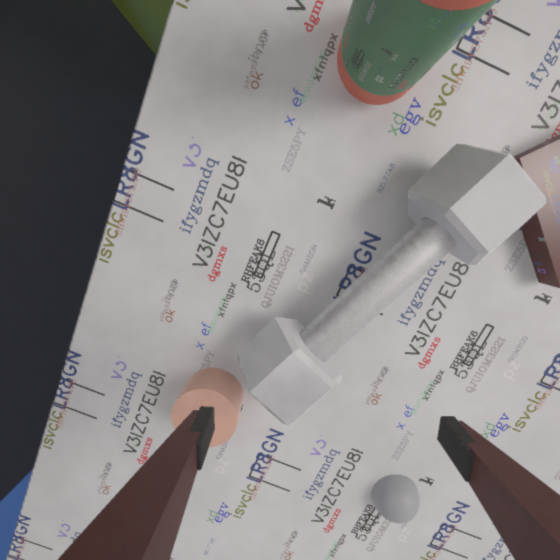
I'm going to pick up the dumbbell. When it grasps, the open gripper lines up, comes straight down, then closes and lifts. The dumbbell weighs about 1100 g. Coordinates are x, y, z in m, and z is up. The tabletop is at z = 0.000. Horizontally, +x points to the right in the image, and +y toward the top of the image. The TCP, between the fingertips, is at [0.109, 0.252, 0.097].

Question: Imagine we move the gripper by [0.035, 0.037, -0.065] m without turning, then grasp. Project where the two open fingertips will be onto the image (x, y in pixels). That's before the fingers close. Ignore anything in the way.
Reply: [296, 289] and [450, 295]

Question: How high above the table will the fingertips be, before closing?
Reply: 0.032 m

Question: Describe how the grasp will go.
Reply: It slips out of the fingers as they lift.
